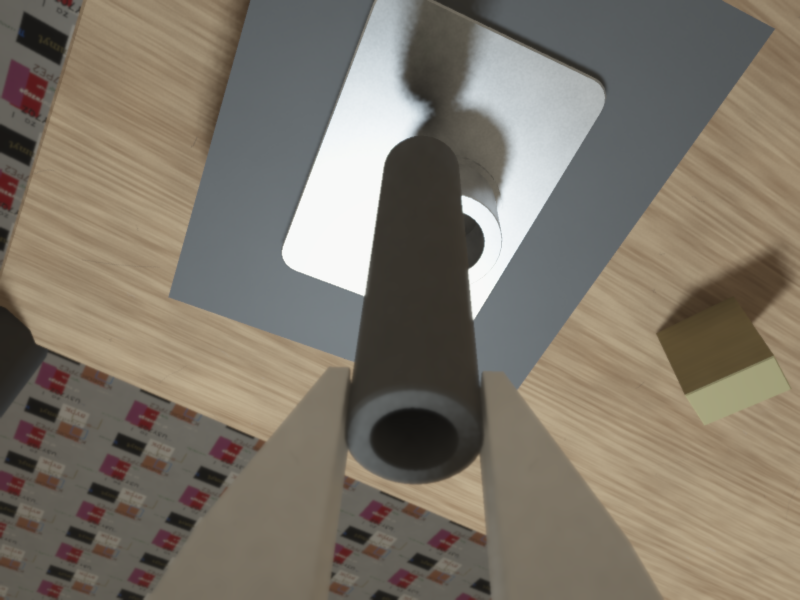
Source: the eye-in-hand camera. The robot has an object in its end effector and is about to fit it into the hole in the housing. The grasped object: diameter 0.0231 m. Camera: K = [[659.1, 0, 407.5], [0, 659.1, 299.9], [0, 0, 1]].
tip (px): (421, 172)
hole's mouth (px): (446, 243)
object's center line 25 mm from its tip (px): (420, 209)
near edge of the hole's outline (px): (446, 209)
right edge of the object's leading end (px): (459, 171)
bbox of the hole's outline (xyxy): [408, 209, 485, 276]
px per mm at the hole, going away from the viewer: 2.7
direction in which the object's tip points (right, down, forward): [0.03, -0.56, 0.83]
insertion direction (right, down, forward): [0.03, -0.56, 0.83]
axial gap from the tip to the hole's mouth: 0.11 cm
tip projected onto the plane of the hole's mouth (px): (421, 171)

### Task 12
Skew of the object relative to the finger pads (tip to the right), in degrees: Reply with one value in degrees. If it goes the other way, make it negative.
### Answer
0

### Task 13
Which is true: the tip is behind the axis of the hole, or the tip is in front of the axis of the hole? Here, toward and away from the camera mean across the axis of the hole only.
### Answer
in front
